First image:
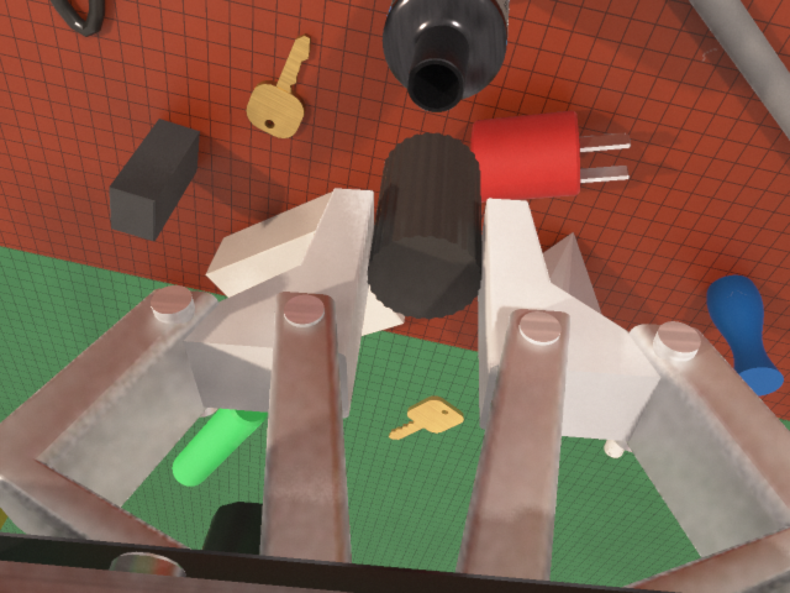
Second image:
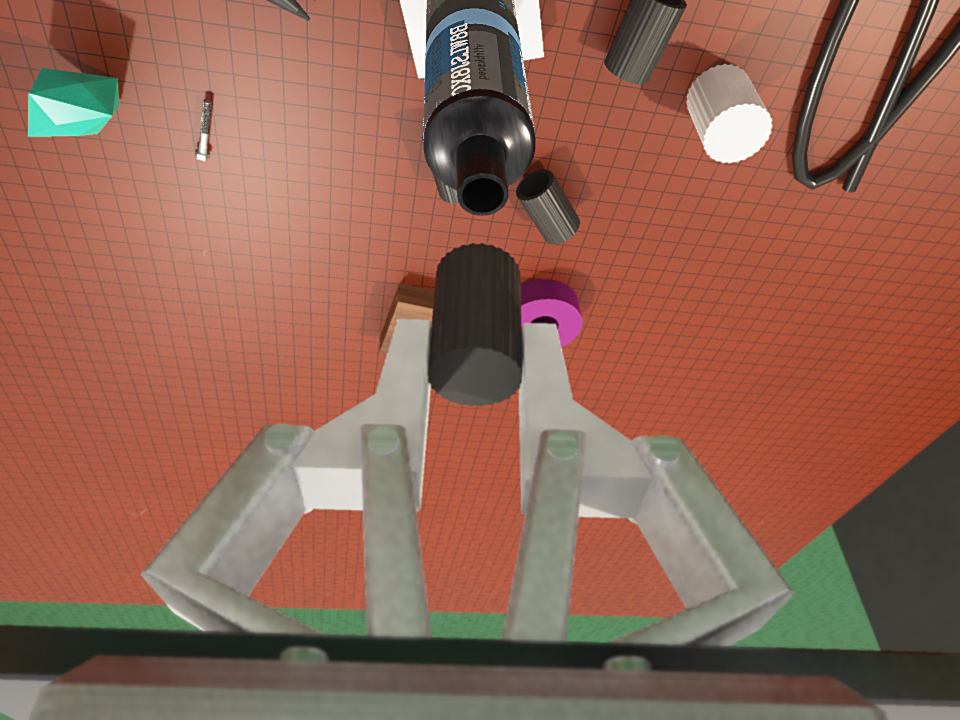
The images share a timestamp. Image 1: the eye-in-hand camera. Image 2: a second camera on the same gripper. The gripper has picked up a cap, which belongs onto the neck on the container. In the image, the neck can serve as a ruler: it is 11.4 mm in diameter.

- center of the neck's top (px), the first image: x=435, y=86
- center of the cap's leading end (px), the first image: x=431, y=175
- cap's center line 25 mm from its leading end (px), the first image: x=424, y=277
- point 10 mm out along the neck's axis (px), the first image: x=430, y=113
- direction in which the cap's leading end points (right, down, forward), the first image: [0.08, -0.71, 0.70]
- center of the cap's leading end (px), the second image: x=478, y=275
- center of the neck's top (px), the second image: x=482, y=195
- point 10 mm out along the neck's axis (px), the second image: x=484, y=225
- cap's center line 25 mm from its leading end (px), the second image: x=475, y=376
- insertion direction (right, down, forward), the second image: [-0.04, -0.77, 0.64]
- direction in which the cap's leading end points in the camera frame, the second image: [0.02, -0.77, 0.64]
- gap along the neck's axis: 27.0 mm
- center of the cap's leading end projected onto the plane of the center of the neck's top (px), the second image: x=473, y=190
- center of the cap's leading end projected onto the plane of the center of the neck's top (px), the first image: x=445, y=95

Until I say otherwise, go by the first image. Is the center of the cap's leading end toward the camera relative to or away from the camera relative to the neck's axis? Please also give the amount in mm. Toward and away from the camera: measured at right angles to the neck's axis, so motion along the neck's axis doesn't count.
away, 1.3 mm

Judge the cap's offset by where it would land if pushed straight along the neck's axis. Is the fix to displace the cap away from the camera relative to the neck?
No

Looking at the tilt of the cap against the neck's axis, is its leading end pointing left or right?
left
